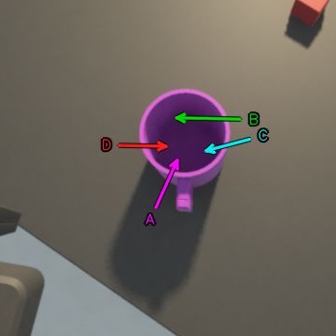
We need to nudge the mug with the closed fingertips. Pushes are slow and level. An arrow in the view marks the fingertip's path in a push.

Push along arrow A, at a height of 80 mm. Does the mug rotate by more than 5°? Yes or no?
No
